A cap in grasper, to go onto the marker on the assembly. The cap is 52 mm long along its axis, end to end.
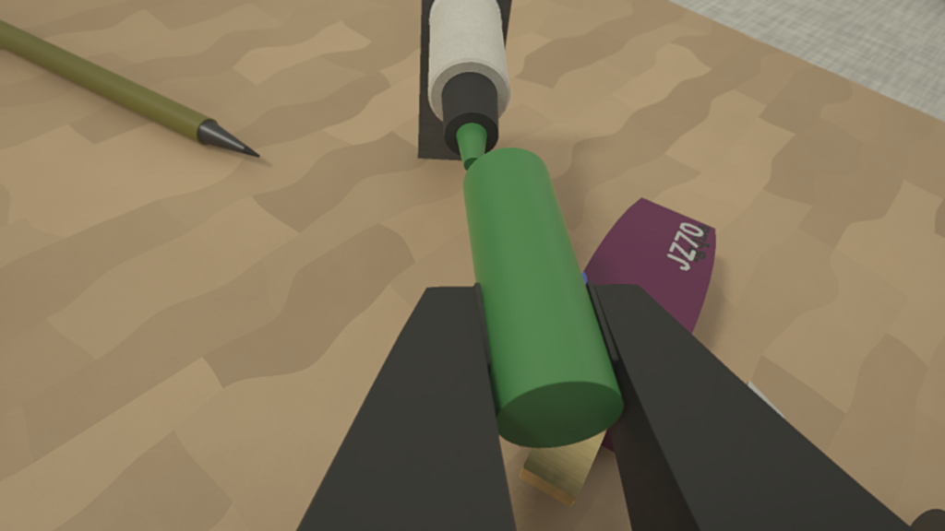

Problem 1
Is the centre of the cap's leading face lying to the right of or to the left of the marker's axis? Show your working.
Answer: Leading end at x=506, y=183, marker at x=473, y=165
Gap along the axis ≈ 2.0 mm
Pushed straight on, it lands at x=505, y=177
Its miss has a component of 31.1 px right
Scale that way ≈ 5.05 px/mm
Offset = 31.1 / 5.05 = 6.2 mm
Final answer: right

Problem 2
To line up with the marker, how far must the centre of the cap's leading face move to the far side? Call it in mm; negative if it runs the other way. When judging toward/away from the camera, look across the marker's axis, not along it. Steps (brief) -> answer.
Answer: Leading end at x=506, y=183, marker at x=473, y=165
Gap along the axis ≈ 2.0 mm
Pushed straight on, it lands at x=505, y=177
Its miss has a component of 14.8 px to the far side
Scale that way ≈ 3.9 px/mm
Offset = 14.8 / 3.9 = 3.8 mm
Final answer: -3.8

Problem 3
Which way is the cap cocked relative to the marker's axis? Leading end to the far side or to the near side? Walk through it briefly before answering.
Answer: Leading end at x=506, y=183
50 mm back along its center line: x=556, y=407
If it were straight, that would be at x=531, y=420
The difference has a component of 10.5 px to the near side
At about 3.21 px/mm, that's 10.5 / 3.21 = 3.3 mm
Its back end leans asin(3.3 / 50) = 4° that way, so its leading end points to the far side
Final answer: far side
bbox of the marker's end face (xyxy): [463, 157, 482, 172]
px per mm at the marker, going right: 5.1
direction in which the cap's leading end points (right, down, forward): [-0.11, -0.71, 0.70]
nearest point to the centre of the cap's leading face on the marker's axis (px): x=473, y=171
